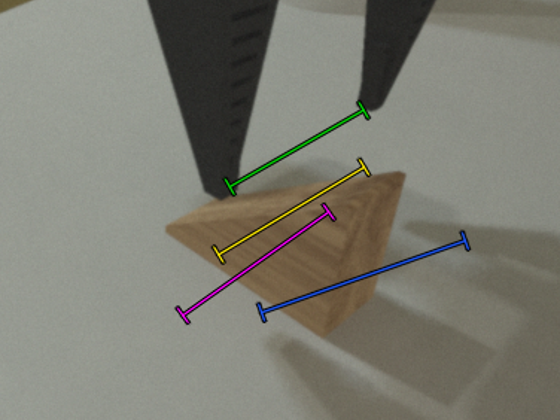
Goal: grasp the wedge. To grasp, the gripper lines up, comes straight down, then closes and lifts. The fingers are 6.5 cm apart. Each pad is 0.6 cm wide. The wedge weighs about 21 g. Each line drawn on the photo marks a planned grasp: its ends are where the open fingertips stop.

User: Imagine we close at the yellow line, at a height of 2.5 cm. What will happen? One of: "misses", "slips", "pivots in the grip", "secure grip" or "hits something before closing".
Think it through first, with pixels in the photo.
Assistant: Open fingertips: (218, 254) and (364, 167)
Way in: clear.
The fingers overlap it by 0.6 cm from their tips.
Width at the pads: 2.4 cm
Once gripped, the pads press on it head-on.
Weight: about 21 g
Center of mass: (291, 239), 0.1 cm horizontally from the middle of where it's gripped
The pads can hold that.
Answer: secure grip
